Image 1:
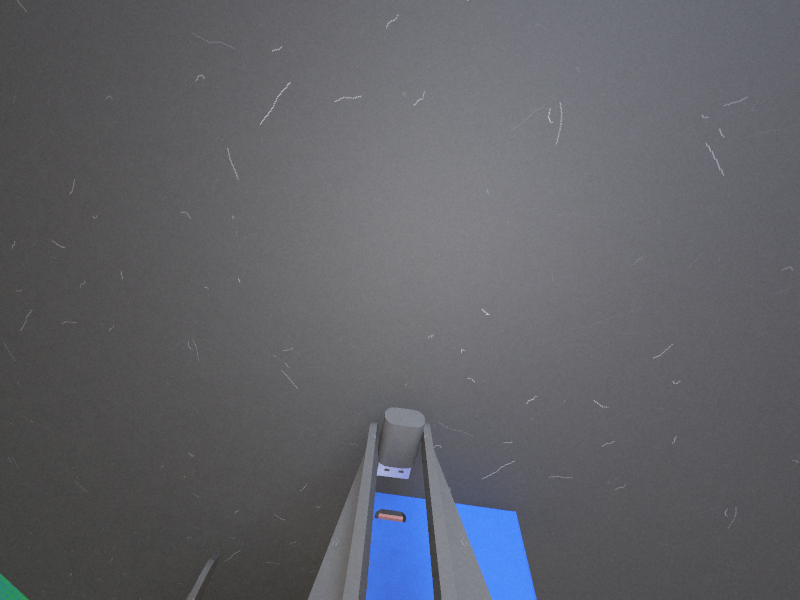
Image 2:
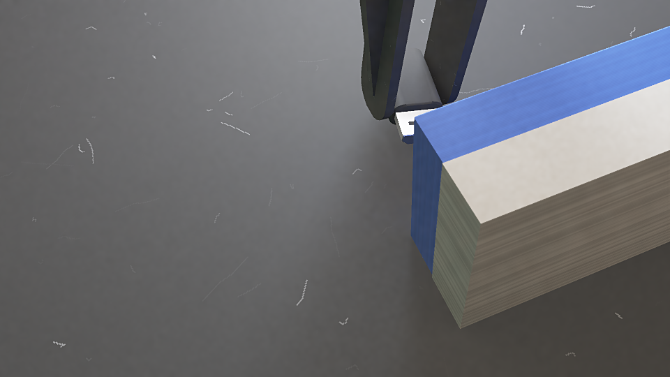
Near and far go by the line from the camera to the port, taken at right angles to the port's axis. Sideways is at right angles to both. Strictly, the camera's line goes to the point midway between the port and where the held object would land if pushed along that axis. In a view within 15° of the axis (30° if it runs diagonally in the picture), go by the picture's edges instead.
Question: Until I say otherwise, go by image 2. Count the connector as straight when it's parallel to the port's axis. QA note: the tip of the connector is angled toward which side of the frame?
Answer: Left
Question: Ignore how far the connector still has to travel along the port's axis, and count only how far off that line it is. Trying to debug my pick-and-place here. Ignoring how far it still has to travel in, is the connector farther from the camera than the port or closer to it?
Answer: Farther
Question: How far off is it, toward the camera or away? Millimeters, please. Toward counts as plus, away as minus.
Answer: -2.2 mm
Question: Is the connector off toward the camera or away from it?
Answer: away
